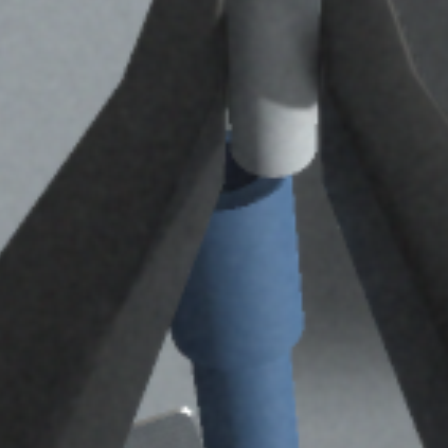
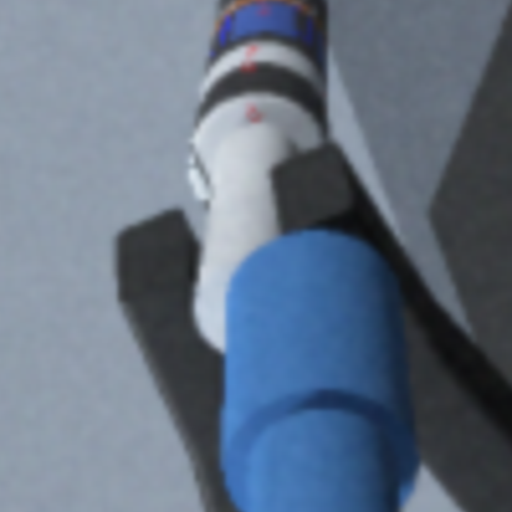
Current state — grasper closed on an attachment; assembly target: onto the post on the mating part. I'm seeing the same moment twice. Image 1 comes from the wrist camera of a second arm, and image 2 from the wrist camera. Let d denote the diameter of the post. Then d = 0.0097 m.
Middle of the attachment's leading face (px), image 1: (218, 166)
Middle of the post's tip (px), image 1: (273, 145)
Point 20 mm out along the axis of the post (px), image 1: (273, 253)
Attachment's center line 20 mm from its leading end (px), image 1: (233, 299)
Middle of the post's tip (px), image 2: (246, 309)
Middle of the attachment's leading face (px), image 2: (312, 303)
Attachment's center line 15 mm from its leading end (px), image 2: (318, 401)
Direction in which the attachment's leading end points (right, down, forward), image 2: [-0.05, -0.58, 0.81]
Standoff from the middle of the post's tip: 2.3 mm
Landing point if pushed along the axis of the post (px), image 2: (312, 295)
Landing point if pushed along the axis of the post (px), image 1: (218, 153)
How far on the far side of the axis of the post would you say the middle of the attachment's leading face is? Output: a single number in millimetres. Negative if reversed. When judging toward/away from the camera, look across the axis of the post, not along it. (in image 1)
-1.1
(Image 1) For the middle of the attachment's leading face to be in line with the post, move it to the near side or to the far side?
Far side
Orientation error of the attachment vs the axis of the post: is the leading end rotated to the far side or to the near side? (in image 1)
Far side
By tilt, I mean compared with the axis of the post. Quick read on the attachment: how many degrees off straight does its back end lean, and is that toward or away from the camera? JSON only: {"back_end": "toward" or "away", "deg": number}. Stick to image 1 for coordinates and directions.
{"back_end": "toward", "deg": 14}
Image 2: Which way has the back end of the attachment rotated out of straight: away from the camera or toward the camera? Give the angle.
Away from the camera, 14°
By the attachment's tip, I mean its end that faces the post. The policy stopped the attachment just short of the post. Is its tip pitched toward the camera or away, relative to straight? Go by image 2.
Its tip is pitched toward the camera.
